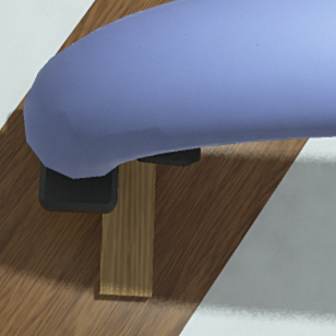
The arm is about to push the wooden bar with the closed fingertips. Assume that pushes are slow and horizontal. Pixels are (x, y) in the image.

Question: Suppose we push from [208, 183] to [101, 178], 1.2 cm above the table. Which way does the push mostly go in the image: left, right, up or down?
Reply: left

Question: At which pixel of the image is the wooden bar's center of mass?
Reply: [127, 219]

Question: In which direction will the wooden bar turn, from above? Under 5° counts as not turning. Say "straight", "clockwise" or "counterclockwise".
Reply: counterclockwise
